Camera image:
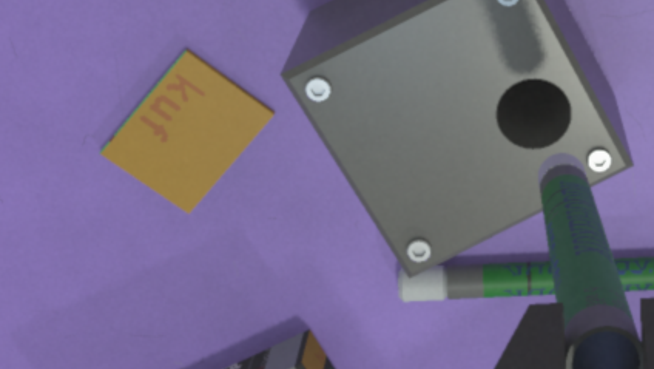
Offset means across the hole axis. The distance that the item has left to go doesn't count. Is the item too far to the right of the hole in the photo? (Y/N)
Y
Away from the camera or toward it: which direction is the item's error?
Toward the camera.
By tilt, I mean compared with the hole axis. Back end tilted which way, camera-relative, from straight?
Toward the camera.
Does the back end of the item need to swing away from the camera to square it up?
Yes
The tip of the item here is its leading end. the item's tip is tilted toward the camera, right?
no
